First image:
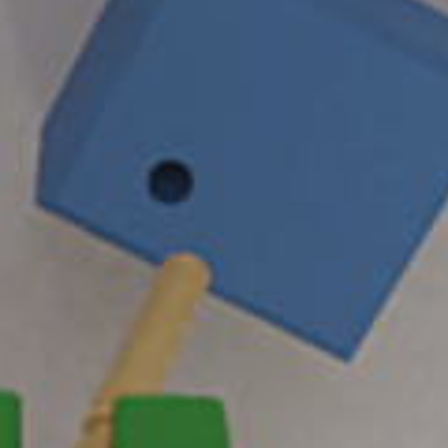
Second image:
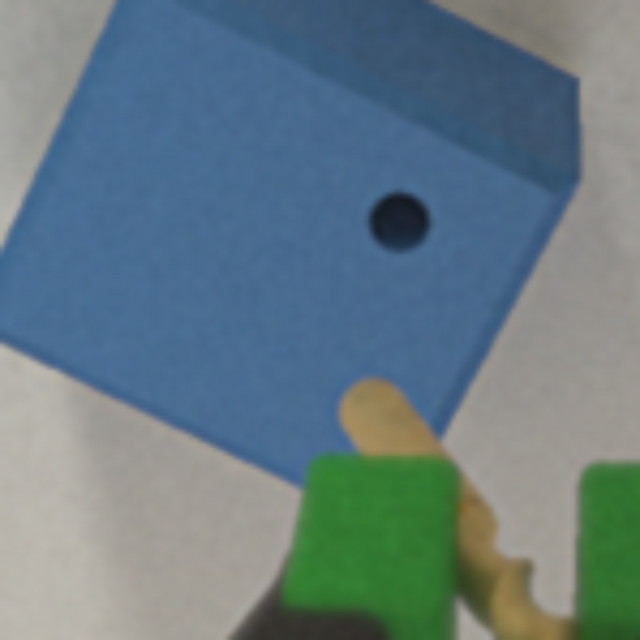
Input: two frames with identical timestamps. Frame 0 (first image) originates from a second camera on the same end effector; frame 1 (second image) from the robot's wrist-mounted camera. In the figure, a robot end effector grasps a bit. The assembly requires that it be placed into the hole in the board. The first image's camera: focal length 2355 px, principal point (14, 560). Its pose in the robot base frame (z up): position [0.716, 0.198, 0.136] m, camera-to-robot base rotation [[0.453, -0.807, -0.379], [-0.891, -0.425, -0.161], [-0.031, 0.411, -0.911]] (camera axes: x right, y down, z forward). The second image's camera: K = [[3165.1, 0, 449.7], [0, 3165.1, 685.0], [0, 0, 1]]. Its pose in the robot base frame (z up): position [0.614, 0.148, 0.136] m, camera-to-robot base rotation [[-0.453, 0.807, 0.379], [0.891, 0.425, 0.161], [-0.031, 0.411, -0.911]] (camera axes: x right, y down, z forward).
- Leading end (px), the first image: (184, 275)
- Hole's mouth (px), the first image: (170, 182)
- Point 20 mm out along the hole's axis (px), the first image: (177, 248)
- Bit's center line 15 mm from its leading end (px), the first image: (144, 358)
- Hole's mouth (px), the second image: (399, 222)
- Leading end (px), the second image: (371, 409)
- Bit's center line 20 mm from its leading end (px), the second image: (436, 498)
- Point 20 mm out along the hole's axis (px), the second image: (384, 314)
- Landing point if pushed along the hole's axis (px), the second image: (397, 247)
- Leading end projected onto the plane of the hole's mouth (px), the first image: (171, 163)

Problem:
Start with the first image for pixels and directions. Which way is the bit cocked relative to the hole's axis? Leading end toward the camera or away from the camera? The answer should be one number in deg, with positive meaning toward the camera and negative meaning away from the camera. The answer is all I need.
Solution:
4

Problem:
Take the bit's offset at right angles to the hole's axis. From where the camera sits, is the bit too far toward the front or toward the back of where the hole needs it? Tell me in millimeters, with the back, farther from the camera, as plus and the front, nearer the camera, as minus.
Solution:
-1.7 mm

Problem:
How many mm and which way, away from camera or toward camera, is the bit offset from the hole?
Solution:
1.7 mm toward the camera.

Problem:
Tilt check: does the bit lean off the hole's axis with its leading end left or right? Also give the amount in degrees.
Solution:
13° right

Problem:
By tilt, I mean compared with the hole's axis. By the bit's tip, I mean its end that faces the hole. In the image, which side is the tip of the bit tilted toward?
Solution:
Right
